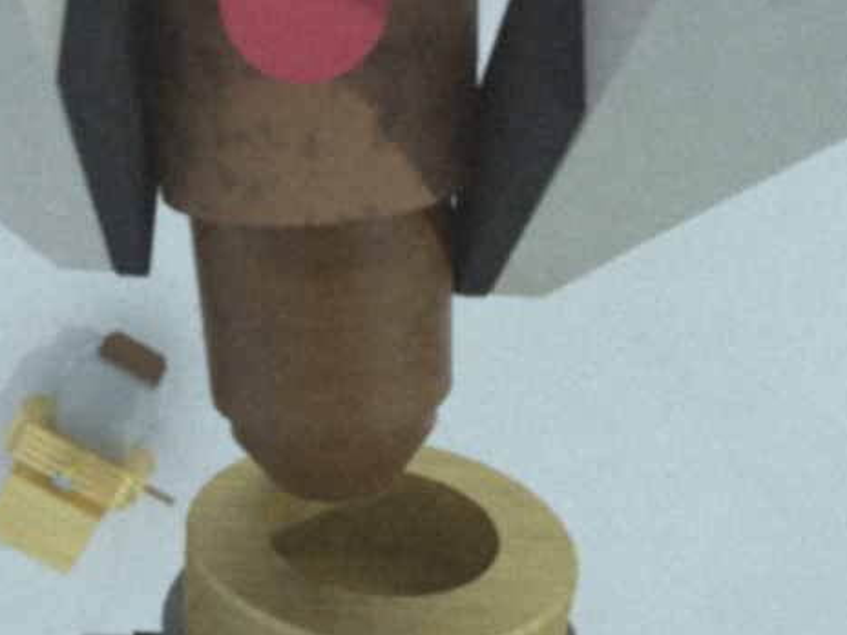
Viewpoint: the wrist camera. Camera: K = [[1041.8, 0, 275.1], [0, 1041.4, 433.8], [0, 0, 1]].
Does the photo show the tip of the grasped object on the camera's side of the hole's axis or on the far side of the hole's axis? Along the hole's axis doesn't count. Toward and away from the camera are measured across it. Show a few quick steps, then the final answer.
Leading end at (336, 467), hole at (380, 525)
Gap along the axis ≈ 1.1 mm
Pushed straight in, it lands at (334, 481)
Its miss has a component of 38.9 px away from the camera
Scale that way ≈ 7.55 px/mm
Offset = 38.9 / 7.55 = 5.2 mm
So: Far side
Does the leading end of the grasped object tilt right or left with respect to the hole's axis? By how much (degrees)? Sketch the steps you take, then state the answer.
Leading end at (336, 467)
20 mm back along its center line: (318, 185)
If it were straight, that would be at (362, 184)
The difference has a component of 44.2 px left
At about 16.28 px/mm, that's 44.2 / 16.28 = 2.7 mm
Its rear end leans asin(2.7 / 20) = 8° that way, so its leading end points right
So: 8 degrees right
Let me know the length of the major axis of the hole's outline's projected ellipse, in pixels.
238
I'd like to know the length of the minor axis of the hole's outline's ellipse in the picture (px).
128
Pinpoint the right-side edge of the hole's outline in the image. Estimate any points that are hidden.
(500, 538)
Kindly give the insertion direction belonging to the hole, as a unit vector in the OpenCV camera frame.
[-0.05, 0.88, 0.47]
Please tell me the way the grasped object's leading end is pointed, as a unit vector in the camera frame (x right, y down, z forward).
[0.08, 0.88, 0.46]
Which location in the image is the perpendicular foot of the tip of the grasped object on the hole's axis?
(382, 511)
